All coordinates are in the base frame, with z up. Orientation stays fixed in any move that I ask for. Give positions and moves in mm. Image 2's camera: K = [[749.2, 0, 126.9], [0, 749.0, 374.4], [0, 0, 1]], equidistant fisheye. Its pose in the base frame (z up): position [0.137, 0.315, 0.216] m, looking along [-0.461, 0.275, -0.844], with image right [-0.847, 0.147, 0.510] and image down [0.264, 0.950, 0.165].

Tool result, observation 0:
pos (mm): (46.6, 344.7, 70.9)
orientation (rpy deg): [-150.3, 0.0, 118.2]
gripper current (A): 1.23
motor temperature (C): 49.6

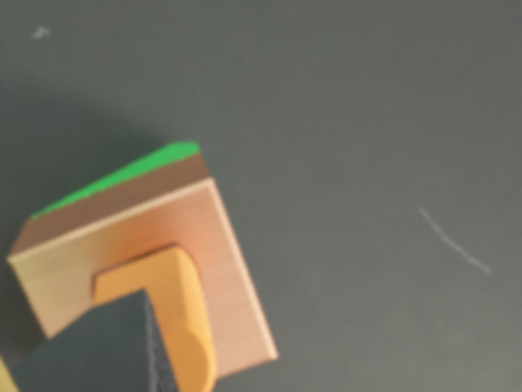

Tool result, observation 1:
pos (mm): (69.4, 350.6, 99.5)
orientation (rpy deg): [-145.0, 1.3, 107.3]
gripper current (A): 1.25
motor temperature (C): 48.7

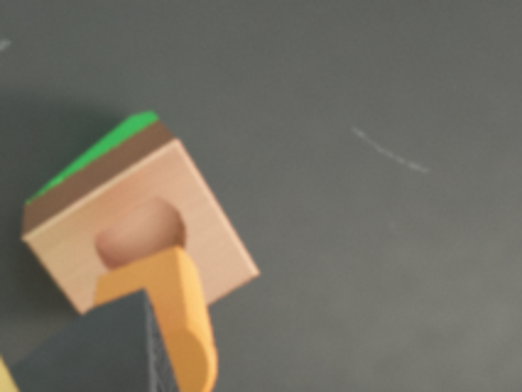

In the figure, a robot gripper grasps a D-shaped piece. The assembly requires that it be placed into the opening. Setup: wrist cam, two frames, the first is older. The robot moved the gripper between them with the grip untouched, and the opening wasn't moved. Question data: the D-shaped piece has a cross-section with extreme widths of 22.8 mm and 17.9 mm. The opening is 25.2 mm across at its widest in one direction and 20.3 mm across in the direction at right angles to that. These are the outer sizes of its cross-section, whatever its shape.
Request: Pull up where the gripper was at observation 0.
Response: (46.6, 344.7, 70.9)
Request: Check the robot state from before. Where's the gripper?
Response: (69.4, 350.6, 99.5)
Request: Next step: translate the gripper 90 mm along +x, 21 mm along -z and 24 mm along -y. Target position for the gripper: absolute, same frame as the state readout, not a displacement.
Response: (159.4, 326.6, 78.5)
